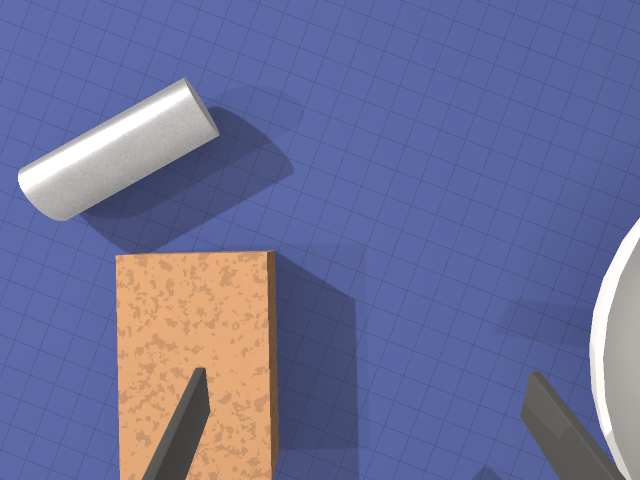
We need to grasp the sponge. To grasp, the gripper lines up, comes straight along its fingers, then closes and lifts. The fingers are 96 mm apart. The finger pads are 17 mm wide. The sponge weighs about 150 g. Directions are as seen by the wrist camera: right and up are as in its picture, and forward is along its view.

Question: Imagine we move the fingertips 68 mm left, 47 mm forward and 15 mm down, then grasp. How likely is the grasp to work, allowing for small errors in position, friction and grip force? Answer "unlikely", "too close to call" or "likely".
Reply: too close to call
